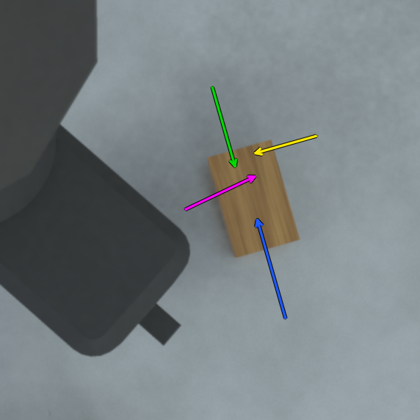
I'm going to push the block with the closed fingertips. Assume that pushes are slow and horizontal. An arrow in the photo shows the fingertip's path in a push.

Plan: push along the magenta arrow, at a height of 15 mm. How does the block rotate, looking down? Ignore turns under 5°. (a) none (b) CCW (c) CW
c
